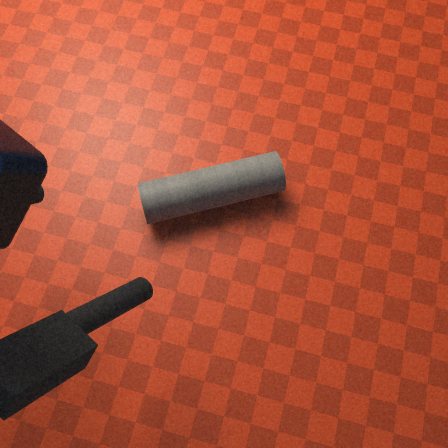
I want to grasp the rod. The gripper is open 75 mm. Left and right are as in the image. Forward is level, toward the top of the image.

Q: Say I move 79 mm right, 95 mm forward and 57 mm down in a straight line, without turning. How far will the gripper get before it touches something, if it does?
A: About 115 mm
